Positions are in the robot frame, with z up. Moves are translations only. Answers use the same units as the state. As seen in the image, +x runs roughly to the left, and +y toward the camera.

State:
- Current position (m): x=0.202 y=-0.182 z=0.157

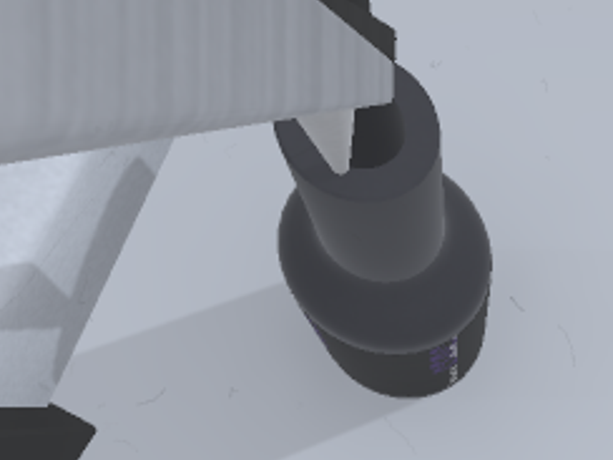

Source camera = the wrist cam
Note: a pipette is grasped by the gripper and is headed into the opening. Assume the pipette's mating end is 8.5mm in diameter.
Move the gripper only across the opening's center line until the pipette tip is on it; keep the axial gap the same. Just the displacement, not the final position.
x=-0.002 y=-0.004 z=0.000
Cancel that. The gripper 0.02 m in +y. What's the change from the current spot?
x=0.000 y=0.020 z=0.000
